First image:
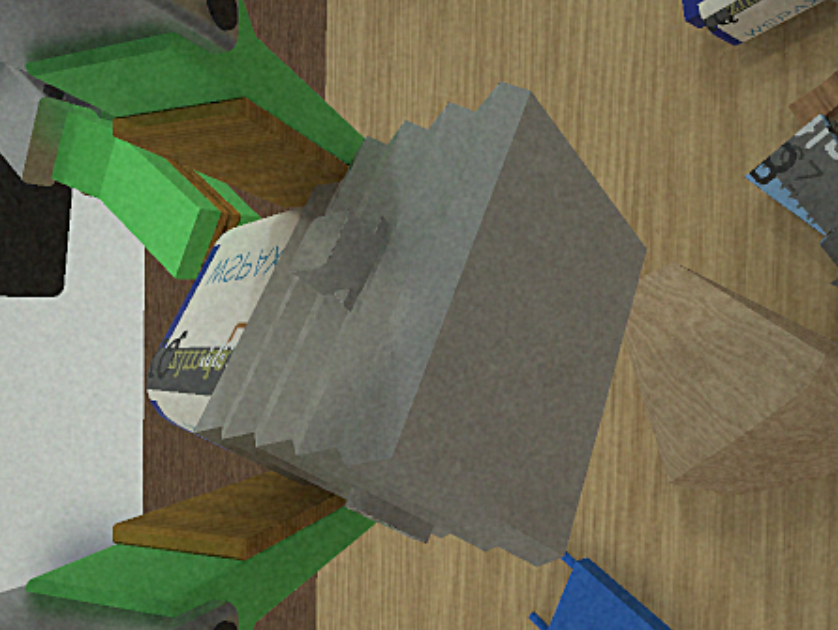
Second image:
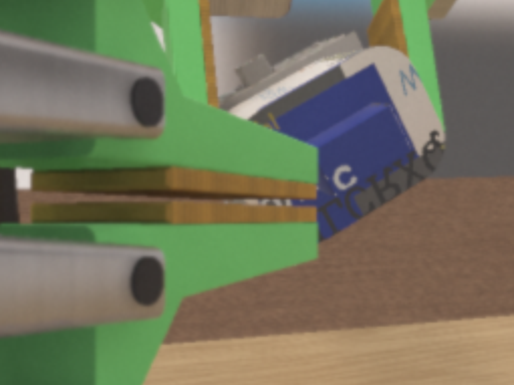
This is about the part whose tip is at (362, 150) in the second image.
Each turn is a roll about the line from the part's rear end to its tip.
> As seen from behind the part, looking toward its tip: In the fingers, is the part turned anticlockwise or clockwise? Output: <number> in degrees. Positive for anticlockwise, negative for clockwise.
-29

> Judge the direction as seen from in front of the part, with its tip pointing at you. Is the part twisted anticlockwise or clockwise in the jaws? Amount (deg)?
29° anticlockwise
